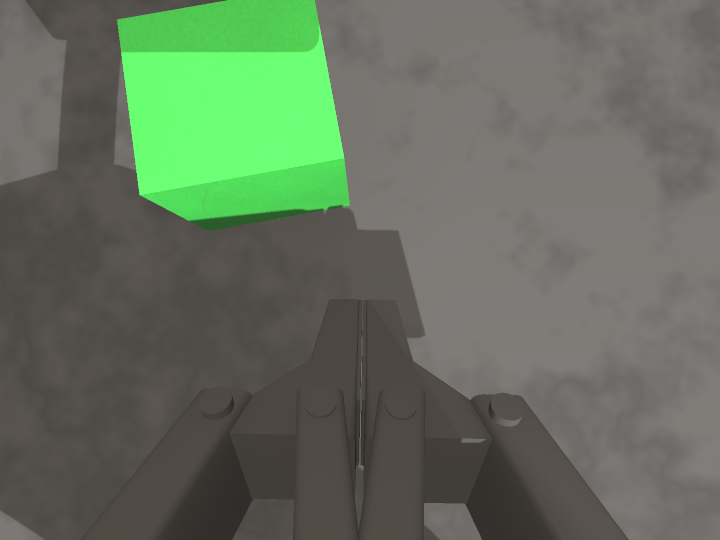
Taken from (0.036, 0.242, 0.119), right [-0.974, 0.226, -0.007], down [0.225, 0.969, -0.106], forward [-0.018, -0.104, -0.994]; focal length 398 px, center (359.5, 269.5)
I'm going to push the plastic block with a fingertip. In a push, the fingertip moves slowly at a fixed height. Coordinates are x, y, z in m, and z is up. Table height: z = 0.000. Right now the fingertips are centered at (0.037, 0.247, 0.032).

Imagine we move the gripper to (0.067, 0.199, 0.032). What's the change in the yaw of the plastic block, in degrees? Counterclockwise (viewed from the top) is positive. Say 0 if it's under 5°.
-26
